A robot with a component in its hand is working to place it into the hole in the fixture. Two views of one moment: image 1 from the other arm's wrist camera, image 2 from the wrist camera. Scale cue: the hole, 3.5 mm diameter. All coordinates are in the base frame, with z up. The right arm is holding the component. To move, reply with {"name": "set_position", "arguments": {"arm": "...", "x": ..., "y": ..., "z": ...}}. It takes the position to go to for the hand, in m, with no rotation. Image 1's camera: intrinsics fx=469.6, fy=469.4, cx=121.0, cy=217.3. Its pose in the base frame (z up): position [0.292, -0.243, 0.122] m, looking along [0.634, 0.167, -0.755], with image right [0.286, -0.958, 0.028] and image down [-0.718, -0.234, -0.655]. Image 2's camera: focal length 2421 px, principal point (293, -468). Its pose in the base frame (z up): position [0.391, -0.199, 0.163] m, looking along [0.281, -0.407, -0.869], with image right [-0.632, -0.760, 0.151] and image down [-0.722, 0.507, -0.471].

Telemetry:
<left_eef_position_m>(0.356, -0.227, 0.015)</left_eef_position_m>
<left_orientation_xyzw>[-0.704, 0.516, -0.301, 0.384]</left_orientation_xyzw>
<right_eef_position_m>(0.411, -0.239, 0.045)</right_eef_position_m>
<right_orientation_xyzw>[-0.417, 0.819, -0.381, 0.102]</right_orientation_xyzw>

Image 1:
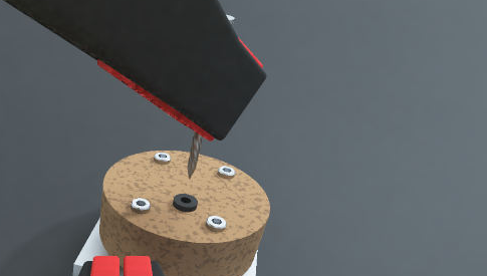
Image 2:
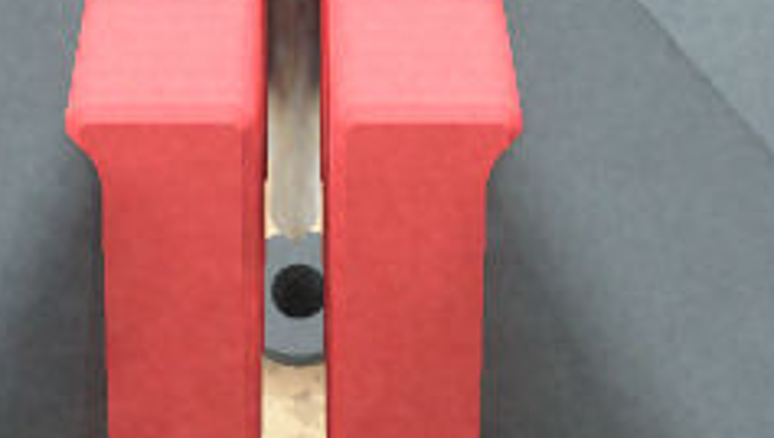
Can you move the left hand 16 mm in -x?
{"name": "set_position", "arguments": {"arm": "left", "x": 0.340, "y": -0.227, "z": 0.015}}
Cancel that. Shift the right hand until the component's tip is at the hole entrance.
{"name": "set_position", "arguments": {"arm": "right", "x": 0.409, "y": -0.239, "z": 0.037}}
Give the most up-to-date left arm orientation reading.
[-0.704, 0.516, -0.301, 0.384]
